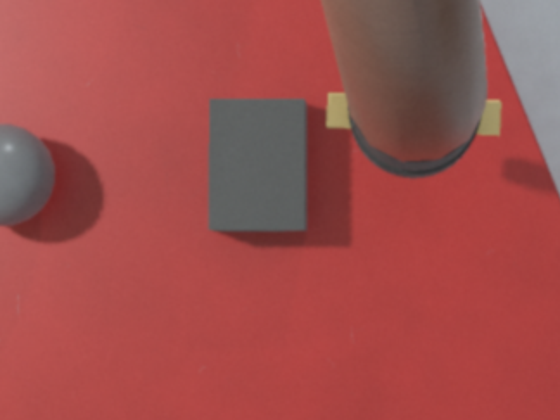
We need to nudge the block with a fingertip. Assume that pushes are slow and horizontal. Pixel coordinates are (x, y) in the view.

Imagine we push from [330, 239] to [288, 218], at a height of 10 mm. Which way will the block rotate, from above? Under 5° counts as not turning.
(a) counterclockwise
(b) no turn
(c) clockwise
c

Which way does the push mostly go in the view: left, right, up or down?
left
